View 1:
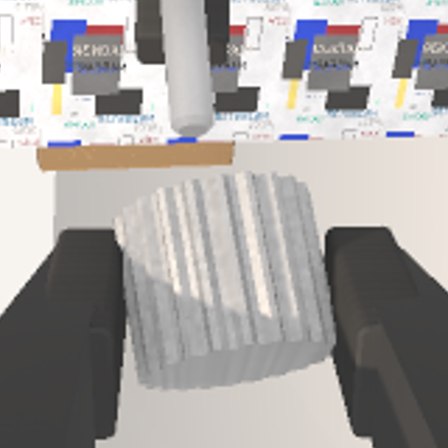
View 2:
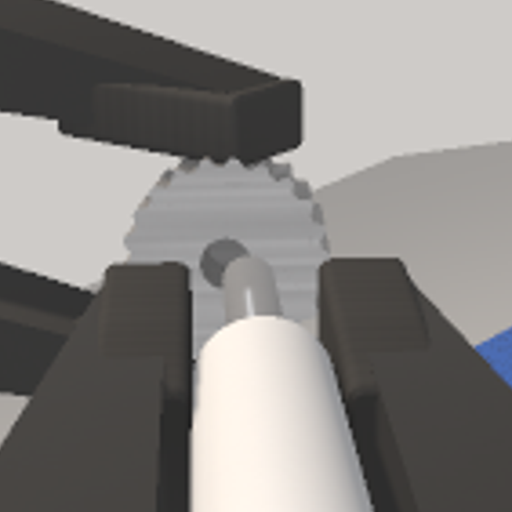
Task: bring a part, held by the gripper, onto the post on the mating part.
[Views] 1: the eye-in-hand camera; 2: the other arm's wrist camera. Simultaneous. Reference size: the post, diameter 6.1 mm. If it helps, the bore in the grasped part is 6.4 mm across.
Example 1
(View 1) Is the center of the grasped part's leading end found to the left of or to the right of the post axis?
Right
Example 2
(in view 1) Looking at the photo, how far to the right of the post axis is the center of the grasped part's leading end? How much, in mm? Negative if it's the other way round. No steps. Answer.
1.5
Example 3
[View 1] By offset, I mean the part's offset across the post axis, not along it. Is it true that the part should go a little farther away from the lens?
Yes
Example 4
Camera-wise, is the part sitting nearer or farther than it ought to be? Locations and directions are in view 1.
nearer
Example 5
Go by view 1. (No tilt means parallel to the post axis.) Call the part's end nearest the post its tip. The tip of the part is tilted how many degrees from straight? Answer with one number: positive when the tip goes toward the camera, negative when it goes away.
+4°
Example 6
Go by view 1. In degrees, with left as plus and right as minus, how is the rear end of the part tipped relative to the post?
-5°
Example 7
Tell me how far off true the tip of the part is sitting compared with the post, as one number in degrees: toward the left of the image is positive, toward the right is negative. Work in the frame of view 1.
5°
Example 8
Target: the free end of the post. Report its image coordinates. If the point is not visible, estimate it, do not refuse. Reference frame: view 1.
(193, 131)
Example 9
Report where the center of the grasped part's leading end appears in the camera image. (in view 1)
(211, 210)
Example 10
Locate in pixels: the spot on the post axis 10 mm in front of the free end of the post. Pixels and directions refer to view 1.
(198, 199)
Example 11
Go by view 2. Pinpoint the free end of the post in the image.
(248, 279)
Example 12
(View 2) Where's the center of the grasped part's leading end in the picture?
(225, 264)
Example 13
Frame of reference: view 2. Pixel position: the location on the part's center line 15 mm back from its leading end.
(230, 245)
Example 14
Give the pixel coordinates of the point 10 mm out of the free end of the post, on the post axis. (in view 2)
(245, 258)
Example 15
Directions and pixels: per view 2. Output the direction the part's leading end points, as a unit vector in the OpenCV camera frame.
[-0.06, 0.25, -0.97]
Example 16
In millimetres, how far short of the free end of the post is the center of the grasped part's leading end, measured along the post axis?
12.7 mm
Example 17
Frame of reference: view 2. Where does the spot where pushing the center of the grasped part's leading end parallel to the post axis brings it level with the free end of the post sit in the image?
(227, 291)
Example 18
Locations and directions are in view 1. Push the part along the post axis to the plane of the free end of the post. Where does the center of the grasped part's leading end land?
(203, 122)
